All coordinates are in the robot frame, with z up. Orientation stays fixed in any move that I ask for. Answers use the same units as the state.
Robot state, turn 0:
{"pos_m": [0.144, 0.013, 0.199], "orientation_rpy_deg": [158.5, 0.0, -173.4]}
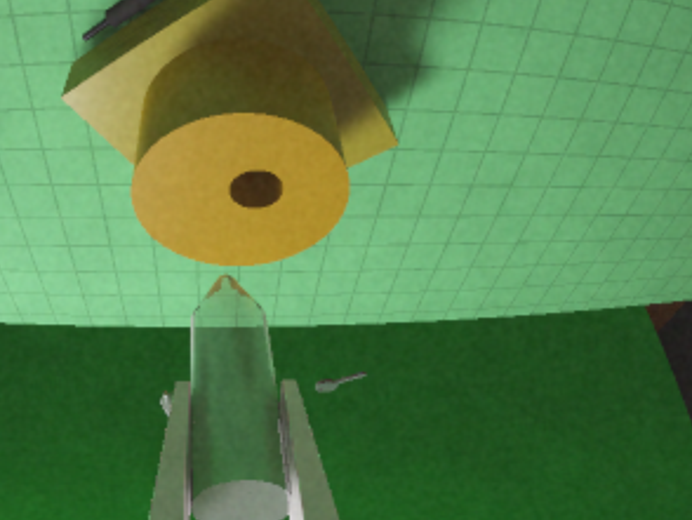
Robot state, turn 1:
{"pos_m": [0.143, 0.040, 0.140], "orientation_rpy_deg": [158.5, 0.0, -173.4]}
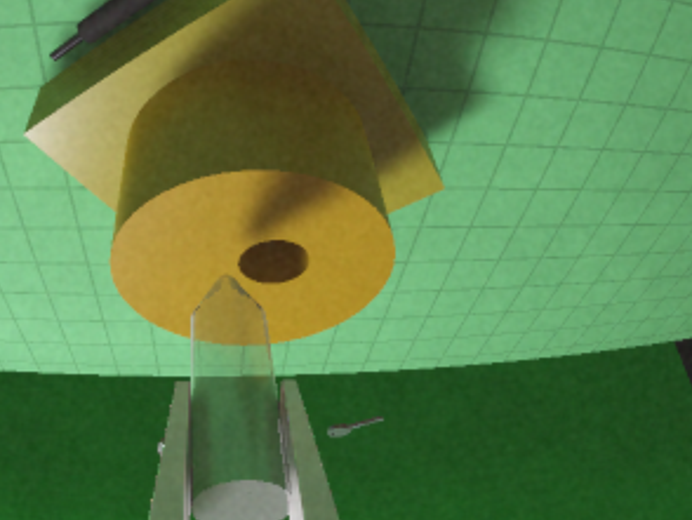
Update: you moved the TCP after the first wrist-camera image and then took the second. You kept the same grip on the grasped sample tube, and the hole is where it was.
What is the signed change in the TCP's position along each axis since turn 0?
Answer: [-0.001, 0.027, -0.059]
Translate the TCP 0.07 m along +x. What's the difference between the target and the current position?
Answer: [0.070, 0.000, 0.000]
